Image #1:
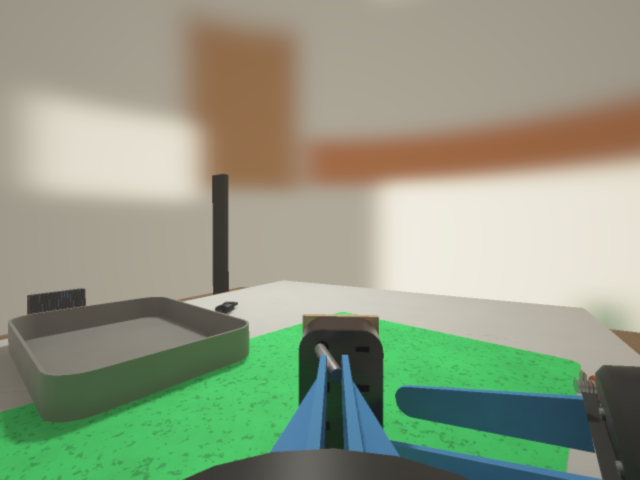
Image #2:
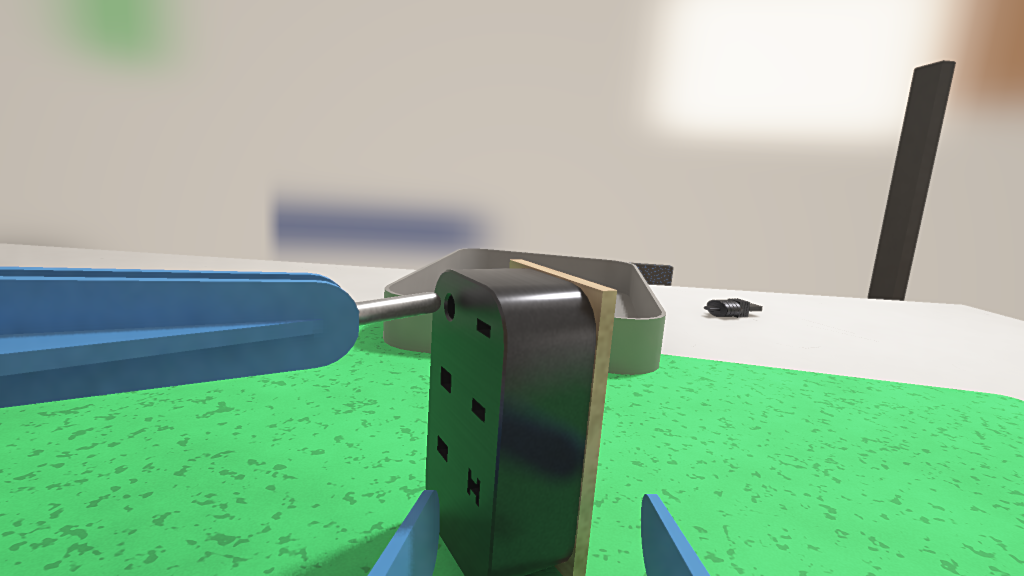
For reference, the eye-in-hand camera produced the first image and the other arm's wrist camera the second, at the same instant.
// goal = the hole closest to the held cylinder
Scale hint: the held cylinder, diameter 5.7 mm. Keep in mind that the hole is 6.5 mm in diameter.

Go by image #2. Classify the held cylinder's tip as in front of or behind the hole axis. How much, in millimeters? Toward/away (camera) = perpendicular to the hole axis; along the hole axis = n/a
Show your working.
Image #2: tip at (438, 301), hole at (449, 307)
Image #1: tip at (318, 347), hole at (322, 348)
Let g be the gap along the axis, d the offset away from image #2's camera, and s the offset downward in image #2
s ≈ -1.8 mm
In image #2 it looks 2.9 mm out along the axis: 0.93 g + 0.38 d = 2.9
In image #1 it looks -1.9 mm across the axis (right is positive): -0.92 d + 0.38 s = -1.9
Solving: g = 2.6 mm, d = 1.3 mm
Answer: 1.3 mm behind
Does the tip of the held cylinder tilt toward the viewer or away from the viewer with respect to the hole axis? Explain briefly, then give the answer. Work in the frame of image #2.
If it were straight, the held cylinder would be seen about 69° from end-on
It's seen about 52° from end-on
Its tail end leans 69 - 52 = 17° toward the viewer, so its tip points away from the viewer
Answer: Away
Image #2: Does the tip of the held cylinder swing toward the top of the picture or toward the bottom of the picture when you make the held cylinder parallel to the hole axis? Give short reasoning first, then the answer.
Tip at (438, 301)
20 mm back along its center line: (374, 311)
If it were straight, that would be at (364, 304)
The difference has a component of 7.2 px toward the bottom of the picture
At about 4.0 px/mm, that's 7.2 / 4.0 = 1.8 mm
Its tail end leans asin(1.8 / 20) = 5° that way, so its tip points toward the top of the picture
Answer: Down
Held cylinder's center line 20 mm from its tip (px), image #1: (329, 363)
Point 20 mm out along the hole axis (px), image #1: (320, 364)
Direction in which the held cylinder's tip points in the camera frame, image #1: [-0.25, -0.03, 0.97]
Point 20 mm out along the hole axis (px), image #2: (376, 311)
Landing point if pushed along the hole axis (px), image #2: (447, 300)
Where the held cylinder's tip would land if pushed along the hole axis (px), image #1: (319, 345)
